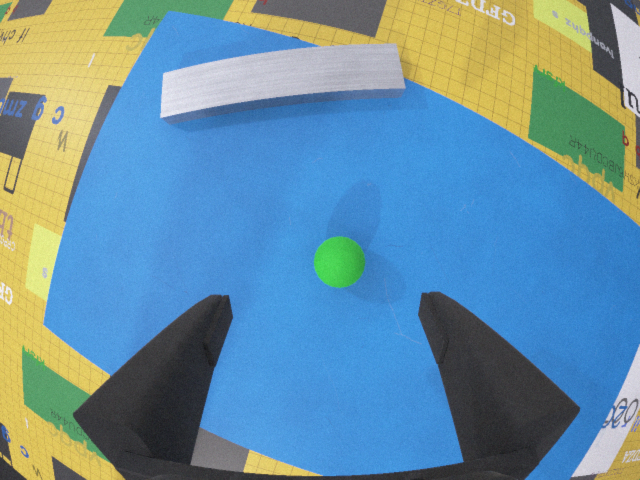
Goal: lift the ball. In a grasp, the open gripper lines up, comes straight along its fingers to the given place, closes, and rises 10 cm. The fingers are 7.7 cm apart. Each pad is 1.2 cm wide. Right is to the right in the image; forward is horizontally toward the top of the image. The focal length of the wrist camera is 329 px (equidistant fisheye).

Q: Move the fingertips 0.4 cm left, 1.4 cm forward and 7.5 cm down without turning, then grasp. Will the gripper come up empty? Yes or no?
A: No

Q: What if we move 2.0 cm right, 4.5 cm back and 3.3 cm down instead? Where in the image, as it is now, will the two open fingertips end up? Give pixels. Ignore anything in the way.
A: (290, 376) and (433, 370)

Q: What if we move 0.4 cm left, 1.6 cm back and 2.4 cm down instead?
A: (238, 327) and (396, 326)

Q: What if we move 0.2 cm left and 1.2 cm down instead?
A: (233, 301) and (406, 300)

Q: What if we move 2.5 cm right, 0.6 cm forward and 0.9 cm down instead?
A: (293, 290) and (466, 284)

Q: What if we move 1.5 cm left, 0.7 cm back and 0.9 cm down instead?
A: (206, 315) and (380, 315)

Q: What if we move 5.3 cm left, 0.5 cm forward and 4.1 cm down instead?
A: (163, 280) and (296, 281)

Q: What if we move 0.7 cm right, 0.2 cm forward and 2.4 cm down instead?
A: (259, 292) and (419, 289)

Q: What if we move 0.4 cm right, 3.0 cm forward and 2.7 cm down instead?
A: (254, 234) and (412, 232)
